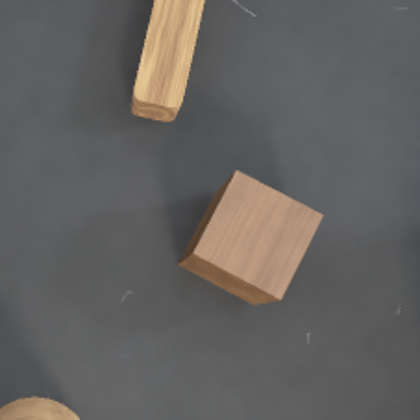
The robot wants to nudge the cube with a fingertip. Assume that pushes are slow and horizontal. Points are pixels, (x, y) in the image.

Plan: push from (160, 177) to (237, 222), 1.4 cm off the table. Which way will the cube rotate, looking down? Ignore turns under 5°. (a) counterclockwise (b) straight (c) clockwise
c
